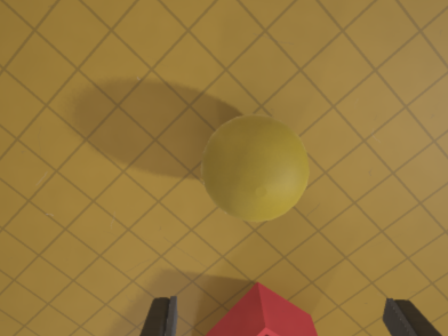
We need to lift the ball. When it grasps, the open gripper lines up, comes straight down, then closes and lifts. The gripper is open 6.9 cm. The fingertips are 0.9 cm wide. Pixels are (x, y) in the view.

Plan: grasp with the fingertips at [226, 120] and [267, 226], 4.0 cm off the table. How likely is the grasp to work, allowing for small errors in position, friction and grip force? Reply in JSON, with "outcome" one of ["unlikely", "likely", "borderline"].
{"outcome": "borderline"}
